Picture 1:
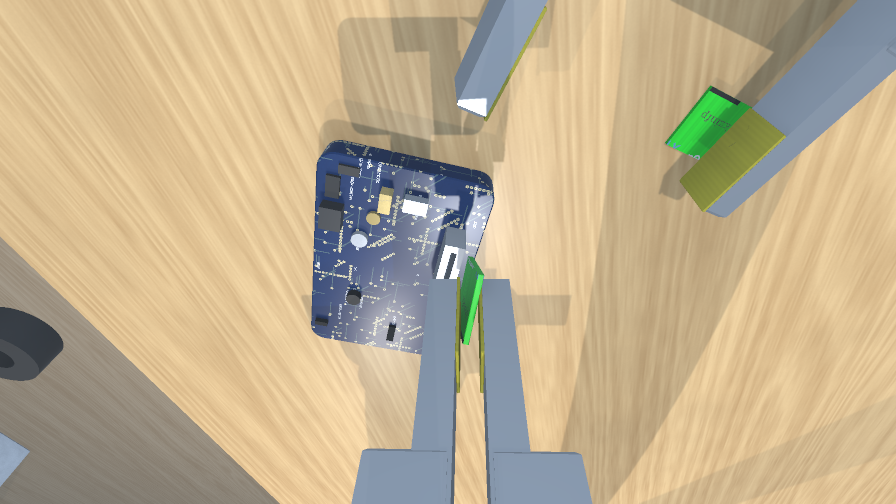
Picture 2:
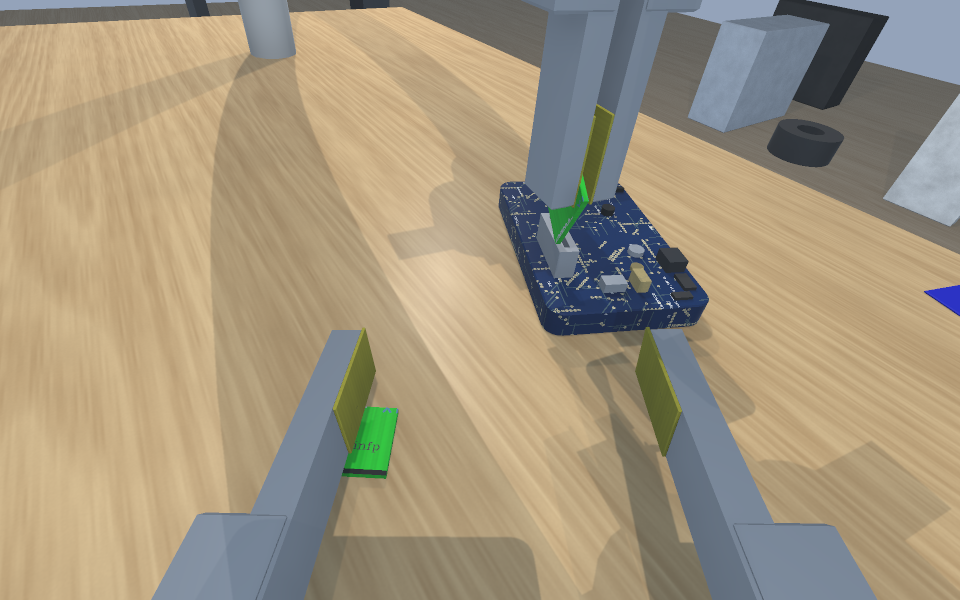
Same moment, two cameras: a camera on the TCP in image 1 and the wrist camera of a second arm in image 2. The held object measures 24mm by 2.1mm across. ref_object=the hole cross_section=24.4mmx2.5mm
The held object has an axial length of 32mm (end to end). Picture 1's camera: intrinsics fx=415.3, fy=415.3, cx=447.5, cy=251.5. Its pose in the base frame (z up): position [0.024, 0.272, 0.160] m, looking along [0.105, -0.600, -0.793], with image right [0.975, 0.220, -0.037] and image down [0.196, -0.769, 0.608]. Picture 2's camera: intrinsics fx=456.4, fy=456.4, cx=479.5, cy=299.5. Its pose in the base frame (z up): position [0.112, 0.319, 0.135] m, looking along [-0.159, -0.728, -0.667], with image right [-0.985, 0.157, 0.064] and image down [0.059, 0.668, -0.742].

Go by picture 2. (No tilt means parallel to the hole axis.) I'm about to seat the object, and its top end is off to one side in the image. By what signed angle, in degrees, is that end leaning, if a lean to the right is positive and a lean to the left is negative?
11.1°

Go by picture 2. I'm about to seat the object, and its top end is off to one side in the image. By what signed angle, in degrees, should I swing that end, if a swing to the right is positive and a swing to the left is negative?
-11.1°

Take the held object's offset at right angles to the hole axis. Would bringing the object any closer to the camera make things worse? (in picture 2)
Yes

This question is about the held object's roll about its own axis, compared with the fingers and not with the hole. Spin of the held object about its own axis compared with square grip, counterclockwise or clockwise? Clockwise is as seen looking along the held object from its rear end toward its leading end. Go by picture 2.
Clockwise

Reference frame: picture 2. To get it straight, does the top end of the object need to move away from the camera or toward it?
Away

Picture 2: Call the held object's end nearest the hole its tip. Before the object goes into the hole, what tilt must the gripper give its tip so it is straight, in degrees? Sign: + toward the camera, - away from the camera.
+25.8°

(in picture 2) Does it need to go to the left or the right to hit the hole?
right

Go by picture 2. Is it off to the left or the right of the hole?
left
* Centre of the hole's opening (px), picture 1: (447, 275)
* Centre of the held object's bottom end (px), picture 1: (464, 285)
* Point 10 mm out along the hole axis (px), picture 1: (446, 291)
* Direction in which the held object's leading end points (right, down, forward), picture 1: [-0.05, -0.17, 0.98]
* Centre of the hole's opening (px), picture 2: (559, 231)
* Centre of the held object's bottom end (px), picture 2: (552, 218)
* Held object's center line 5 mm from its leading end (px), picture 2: (556, 211)
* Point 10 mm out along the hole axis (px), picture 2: (563, 211)
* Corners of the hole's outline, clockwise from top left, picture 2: (548, 216), (554, 216), (570, 247), (564, 247)
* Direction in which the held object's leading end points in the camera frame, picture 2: [-0.15, 0.34, 0.93]
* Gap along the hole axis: 9.8 mm
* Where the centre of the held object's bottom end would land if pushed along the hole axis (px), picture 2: (548, 238)
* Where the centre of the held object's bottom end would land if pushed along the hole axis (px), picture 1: (464, 269)

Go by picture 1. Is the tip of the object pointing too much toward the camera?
No
